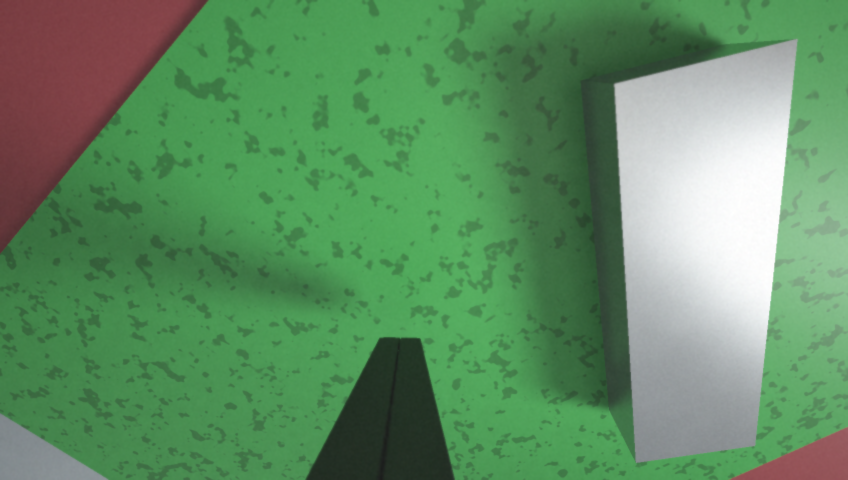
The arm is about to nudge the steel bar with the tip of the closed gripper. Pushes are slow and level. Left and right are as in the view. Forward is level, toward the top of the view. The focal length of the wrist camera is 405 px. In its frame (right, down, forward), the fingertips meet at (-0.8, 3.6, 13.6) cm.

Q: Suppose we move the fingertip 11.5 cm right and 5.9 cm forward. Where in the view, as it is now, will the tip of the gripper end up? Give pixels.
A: (816, 178)

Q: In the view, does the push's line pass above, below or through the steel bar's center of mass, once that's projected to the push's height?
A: Above it

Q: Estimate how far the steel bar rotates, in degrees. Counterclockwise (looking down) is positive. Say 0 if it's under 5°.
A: -45

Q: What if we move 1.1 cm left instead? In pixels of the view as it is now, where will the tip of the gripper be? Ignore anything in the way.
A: (367, 347)

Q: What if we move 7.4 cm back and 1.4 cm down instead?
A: (406, 464)

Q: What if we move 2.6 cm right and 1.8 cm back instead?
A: (475, 391)
